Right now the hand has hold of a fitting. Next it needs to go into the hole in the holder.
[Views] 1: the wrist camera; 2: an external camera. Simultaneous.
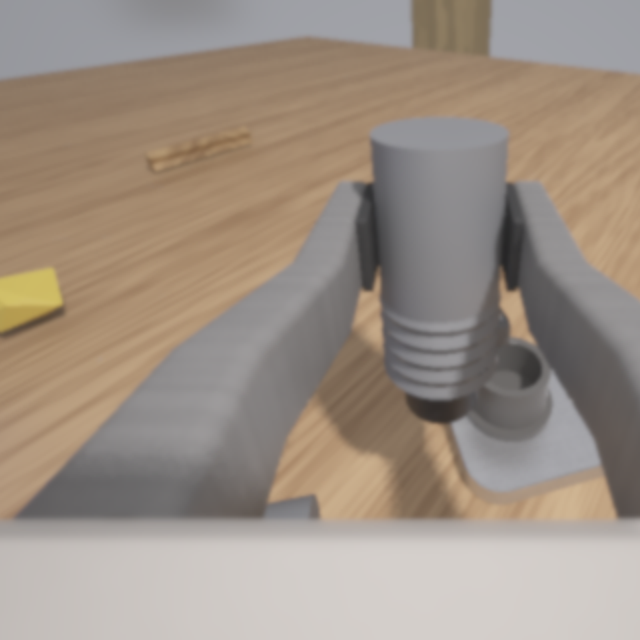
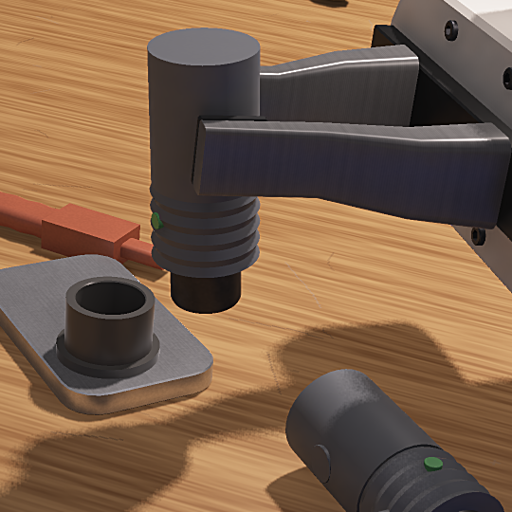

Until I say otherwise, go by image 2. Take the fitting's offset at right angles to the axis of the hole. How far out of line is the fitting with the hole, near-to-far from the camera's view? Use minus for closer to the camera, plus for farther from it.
-15 mm
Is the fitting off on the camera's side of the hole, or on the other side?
the camera's side
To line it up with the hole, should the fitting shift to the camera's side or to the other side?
the other side
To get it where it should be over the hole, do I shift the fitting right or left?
left
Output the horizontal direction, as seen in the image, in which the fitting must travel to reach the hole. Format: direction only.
left
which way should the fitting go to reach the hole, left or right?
left
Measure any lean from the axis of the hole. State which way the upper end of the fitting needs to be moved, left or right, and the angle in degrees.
Right, 5 degrees
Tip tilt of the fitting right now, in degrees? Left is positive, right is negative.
-5°
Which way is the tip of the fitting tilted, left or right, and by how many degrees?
Right, 5 degrees
